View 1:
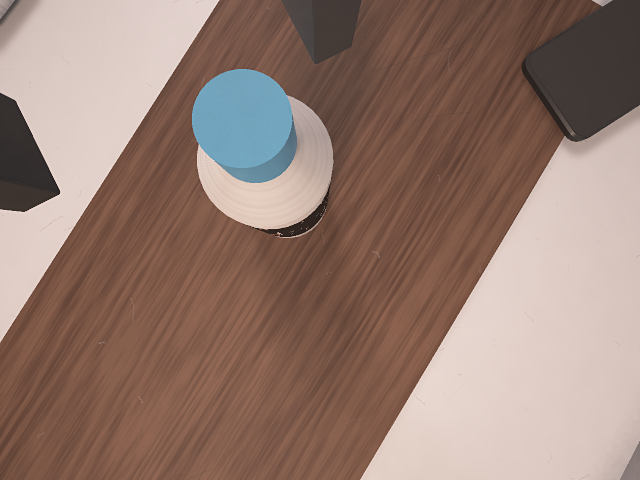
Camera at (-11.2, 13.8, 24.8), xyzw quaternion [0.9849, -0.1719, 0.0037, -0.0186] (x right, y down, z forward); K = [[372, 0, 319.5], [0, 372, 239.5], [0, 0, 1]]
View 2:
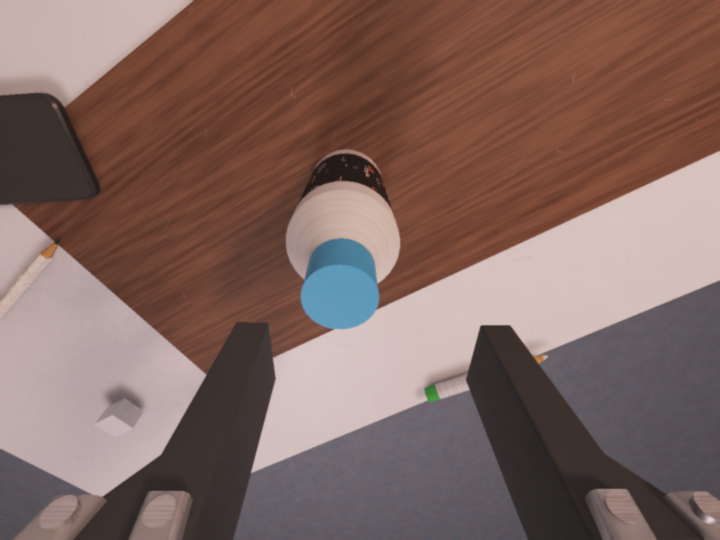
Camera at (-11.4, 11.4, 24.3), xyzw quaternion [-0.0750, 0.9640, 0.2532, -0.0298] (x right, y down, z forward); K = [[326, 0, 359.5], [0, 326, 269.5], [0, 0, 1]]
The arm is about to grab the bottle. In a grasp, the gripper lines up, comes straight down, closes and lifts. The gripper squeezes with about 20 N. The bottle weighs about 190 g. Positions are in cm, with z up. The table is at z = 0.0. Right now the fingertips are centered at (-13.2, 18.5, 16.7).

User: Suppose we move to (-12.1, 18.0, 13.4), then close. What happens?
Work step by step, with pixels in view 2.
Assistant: Open fingertips: (264, 280) and (425, 282)
Their height above the table: 13.4 cm
Way in: clear.
The fingers overlap it by 1.2 cm from their tips.
Width at the pads: 2.7 cm
Once gripped, the pads press on it head-on.
Weight: about 190 g
Center of mass: (344, 216), 0.1 cm horizontally from the middle of where it's gripped
The pads can hold that.
Answer: It's held firmly, and lifts cleanly.

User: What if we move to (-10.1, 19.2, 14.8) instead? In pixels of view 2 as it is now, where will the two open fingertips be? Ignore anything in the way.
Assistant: (196, 321) and (370, 323)

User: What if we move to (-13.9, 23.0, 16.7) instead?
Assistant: (288, 441) and (452, 441)

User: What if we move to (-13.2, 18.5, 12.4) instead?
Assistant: (293, 281) and (440, 283)

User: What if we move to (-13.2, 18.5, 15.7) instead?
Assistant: (278, 332) and (463, 334)
